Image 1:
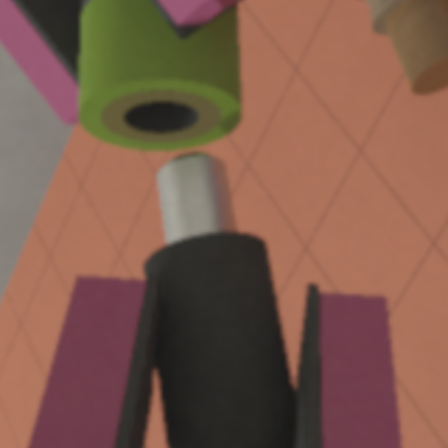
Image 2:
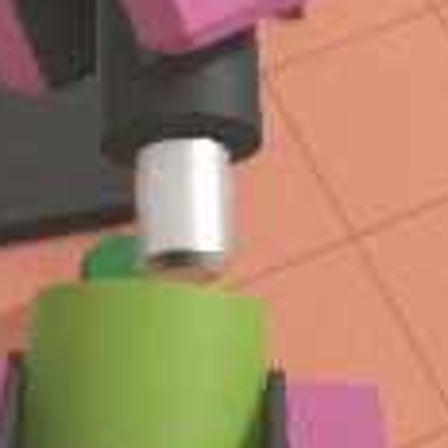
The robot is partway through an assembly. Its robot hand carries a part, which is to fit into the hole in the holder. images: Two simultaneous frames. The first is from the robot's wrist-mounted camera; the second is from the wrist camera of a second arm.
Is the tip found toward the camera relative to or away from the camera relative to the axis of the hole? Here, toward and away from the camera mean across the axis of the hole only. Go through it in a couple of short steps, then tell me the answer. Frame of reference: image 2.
Image 2: tip at [186, 278], hole at [151, 305]
Image 1: tip at [190, 162], hole at [161, 117]
Let g be the gap along the axis, d the offset away from image 2's camera, and s the offset to the right in image 2
s ≈ 3.1 mm
In image 2 it looks 2.8 mm out along the axis: 0.98 g - 0.2 d = 2.8
In image 1 it looks 3.9 mm across the axis (right is positive): 0.87 d - 0.5 s = 3.9
Solving: g = 4.1 mm, d = 6.3 mm
=> Away
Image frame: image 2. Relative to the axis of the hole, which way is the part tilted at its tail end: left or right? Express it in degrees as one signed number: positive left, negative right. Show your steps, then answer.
Tip at [186, 278]
20 mm back along its center line: [180, 90]
If it were straight, that would be at [200, 83]
The difference has a component of 19.1 px left
At about 9.82 px/mm, that's 19.1 / 9.82 = 1.9 mm
Its tail end leans asin(1.9 / 20) = 5° that way, so its tip points right
=> 5
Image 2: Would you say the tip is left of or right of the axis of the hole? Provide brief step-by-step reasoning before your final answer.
Tip at [186, 278], hole at [151, 305]
Gap along the axis ≈ 4.1 mm
Pushed straight in, it lands at [183, 320]
Its miss has a component of 32.9 px right
Scale that way ≈ 10.62 px/mm
Offset = 32.9 / 10.62 = 3.1 mm
=> Right
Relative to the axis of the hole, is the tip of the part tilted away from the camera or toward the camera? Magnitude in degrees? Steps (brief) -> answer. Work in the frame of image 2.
Tip at [186, 278]
20 mm back along its center line: [180, 90]
If it were straight, that would be at [200, 83]
The difference has a component of 5.9 px away from the camera
At about 3.21 px/mm, that's 5.9 / 3.21 = 1.8 mm
Its tail end leans asin(1.8 / 20) = 5° that way, so its tip points toward the camera
=> 5 degrees toward
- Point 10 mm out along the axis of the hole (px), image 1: [161, 186]
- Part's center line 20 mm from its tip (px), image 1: [212, 300]
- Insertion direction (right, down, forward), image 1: [-0.08, -0.87, 0.48]
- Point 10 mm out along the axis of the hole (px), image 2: [159, 200]
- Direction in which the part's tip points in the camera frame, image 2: [0.06, 0.90, -0.44]
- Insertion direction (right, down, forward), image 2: [-0.05, 0.93, -0.36]
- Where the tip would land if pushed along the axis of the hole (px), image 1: [190, 135]
